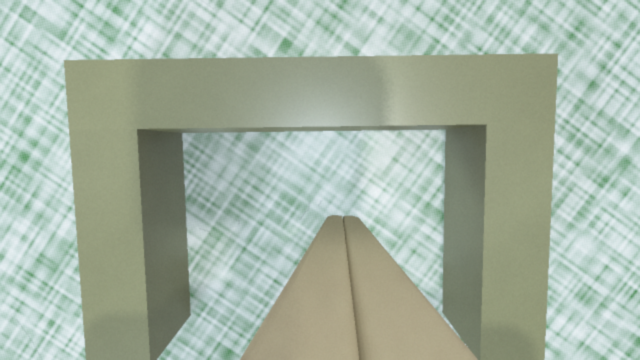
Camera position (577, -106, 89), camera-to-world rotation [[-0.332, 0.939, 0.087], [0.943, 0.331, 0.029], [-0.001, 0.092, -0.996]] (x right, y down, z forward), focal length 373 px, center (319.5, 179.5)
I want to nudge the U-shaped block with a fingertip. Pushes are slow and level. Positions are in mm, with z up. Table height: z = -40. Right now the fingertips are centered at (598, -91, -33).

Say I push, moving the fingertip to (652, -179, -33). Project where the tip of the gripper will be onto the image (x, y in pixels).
(41, 284)

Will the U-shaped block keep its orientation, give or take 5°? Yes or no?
No
